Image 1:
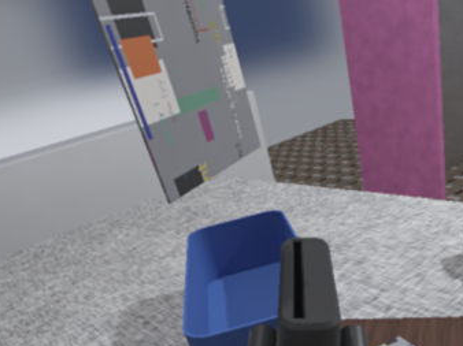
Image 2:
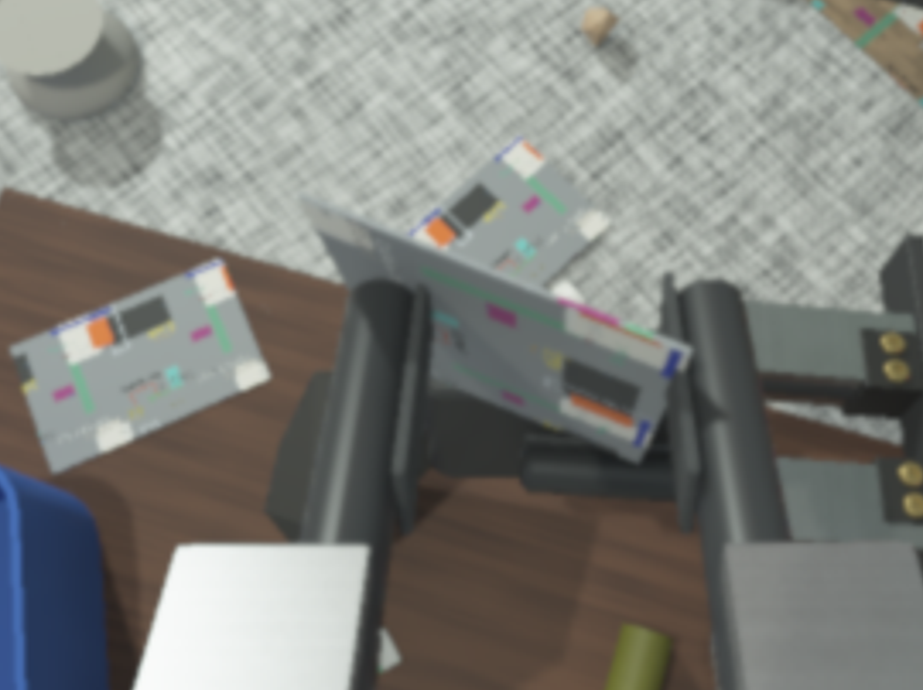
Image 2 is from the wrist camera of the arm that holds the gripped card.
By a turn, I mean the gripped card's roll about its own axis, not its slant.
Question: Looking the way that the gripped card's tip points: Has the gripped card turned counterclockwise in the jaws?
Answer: No
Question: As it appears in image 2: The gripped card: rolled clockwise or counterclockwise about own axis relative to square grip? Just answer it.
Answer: Clockwise
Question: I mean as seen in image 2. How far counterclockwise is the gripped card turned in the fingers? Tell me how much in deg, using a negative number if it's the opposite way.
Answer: -23
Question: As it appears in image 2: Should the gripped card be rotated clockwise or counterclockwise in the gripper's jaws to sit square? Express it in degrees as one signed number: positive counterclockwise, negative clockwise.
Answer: 23
